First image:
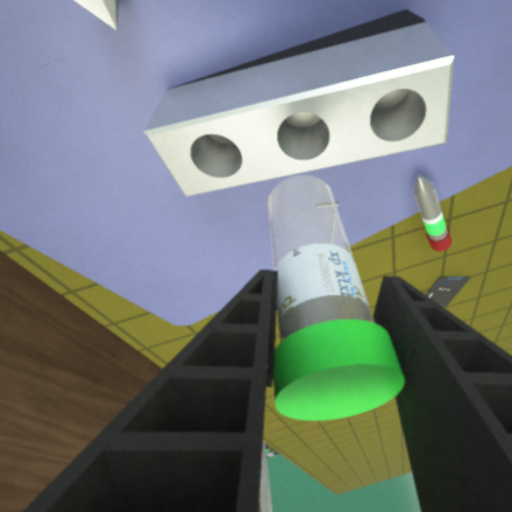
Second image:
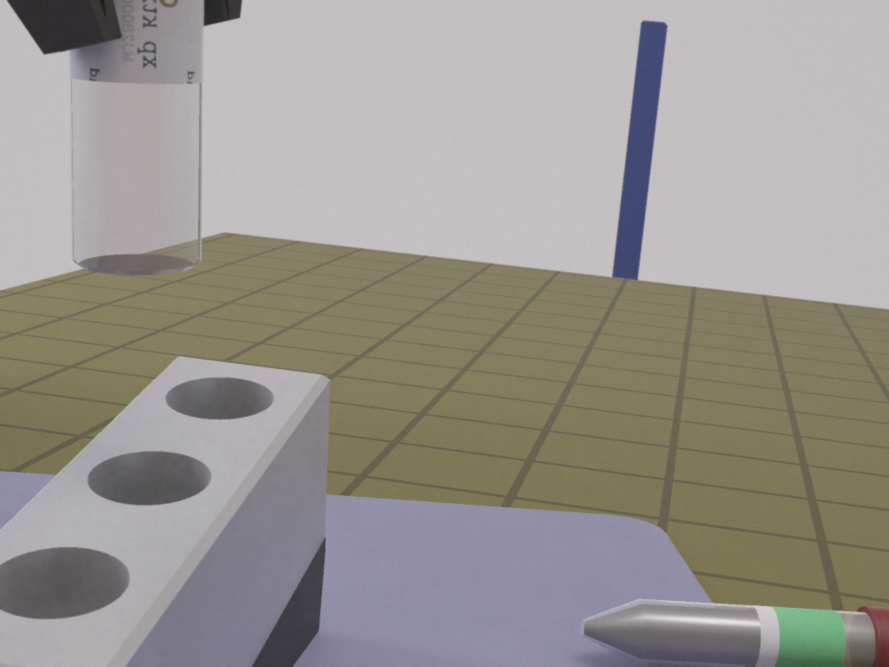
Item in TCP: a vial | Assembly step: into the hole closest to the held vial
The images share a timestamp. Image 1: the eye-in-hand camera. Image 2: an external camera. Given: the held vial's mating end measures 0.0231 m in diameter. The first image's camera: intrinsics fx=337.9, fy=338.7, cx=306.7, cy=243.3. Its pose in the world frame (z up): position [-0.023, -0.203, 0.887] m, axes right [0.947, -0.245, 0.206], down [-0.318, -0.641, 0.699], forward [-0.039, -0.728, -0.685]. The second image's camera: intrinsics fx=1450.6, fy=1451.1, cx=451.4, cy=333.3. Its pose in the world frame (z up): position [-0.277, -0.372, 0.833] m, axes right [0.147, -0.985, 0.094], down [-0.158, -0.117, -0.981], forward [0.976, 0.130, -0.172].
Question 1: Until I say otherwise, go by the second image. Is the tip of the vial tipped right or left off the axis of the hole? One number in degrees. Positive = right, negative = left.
-0.8

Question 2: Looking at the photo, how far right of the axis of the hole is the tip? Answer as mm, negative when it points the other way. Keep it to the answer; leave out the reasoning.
-1.8

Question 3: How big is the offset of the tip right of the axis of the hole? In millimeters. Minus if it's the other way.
-1.8

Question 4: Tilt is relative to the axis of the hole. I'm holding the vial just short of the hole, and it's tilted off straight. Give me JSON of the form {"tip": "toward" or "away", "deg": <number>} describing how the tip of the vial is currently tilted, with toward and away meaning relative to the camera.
{"tip": "toward", "deg": 7.4}

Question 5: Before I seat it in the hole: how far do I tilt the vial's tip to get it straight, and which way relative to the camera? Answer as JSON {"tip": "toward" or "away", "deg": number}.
{"tip": "away", "deg": 7.4}

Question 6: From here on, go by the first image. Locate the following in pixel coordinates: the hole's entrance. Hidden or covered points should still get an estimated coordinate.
[303, 137]

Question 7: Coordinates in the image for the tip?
[300, 201]

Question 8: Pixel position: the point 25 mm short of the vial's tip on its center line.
[310, 252]

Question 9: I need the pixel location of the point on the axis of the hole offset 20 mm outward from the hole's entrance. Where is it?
[304, 164]

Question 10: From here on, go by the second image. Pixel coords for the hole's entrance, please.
[149, 477]

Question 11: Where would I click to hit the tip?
[137, 264]

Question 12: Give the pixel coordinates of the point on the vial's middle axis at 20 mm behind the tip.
[136, 154]

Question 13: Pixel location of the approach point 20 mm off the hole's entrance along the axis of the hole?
[148, 381]

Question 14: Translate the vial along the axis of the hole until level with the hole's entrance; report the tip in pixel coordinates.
[140, 479]

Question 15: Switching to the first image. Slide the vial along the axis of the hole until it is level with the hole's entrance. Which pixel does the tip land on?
[299, 136]
